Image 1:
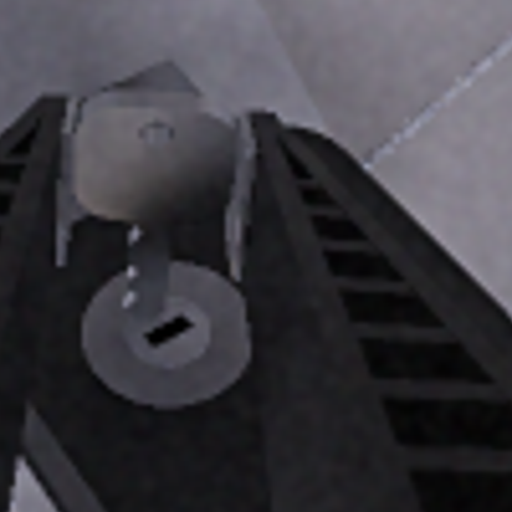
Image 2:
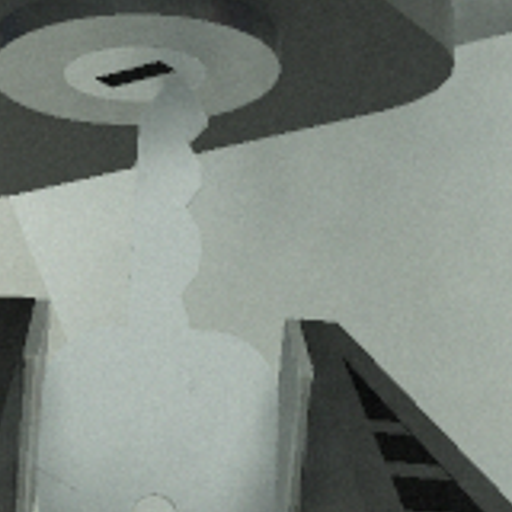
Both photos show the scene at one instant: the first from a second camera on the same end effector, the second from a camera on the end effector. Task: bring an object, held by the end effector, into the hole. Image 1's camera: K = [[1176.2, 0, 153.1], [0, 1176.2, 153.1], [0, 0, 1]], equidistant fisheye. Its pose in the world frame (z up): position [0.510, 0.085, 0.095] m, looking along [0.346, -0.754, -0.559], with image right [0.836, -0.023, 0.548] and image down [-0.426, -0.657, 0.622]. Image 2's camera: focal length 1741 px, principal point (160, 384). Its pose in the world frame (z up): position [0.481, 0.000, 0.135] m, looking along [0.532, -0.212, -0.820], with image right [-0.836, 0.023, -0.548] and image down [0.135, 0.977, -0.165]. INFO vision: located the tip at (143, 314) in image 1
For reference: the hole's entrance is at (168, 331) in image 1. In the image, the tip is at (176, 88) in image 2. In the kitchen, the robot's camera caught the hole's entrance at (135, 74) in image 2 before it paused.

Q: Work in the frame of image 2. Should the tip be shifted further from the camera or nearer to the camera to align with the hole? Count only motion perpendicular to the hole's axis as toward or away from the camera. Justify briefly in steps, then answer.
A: Image 2: tip at (176, 88), hole at (135, 74)
Image 1: tip at (143, 314), hole at (168, 331)
Let g be the gap along the axis, d the offset away from image 2's camera, and s the offset to the right in image 2
s ≈ 3.5 mm
In image 2 it looks 1.2 mm out along the axis: 0.93 g + 0.37 d = 1.2
In image 1 it looks 2.4 mm out along the axis: 0.54 g + 0.84 d - 0.01 s = 2.4
Solving: g = 0.2 mm, d = 2.8 mm
=> Nearer
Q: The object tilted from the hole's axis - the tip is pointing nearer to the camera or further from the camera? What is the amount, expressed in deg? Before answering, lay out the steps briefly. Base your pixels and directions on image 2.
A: Tip at (176, 88)
30 mm back along its center line: (158, 430)
If it were straight, that would be at (181, 427)
The difference has a component of 4.3 px further from the camera
At about 2.14 px/mm, that's 4.3 / 2.14 = 2.0 mm
Its rear end leans asin(2.0 / 30) = 4° that way, so its tip points nearer to the camera
=> Nearer, 4°
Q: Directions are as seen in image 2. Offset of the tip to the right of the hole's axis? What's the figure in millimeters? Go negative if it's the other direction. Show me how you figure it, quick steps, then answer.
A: Tip at (176, 88), hole at (135, 74)
Gap along the axis ≈ 0.3 mm
Pushed straight in, it lands at (176, 85)
Its miss has a component of 40.9 px to the right
Scale that way ≈ 11.59 px/mm
Offset = 40.9 / 11.59 = 3.5 mm
=> 3.5
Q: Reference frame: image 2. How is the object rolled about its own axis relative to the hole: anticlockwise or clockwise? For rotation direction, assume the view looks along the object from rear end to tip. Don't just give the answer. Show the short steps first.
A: Across its tip, its midline runs from (165, 87) to (187, 88)
Matched to the hole, that would run from (167, 89) to (185, 86)
So it's rolled about 36° clockwise
=> Clockwise
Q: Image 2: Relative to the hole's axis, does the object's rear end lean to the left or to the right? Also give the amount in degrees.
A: Left, 4°
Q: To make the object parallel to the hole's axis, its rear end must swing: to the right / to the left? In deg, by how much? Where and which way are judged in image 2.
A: Right, 4°
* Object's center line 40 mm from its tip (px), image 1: (159, 109)
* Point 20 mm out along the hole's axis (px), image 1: (167, 247)
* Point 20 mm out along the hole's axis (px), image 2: (137, 300)
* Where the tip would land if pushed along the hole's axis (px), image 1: (143, 315)
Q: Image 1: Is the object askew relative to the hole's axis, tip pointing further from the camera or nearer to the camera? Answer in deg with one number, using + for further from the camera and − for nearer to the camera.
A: -4
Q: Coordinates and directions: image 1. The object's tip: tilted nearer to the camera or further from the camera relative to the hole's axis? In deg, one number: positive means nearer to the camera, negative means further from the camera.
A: 4
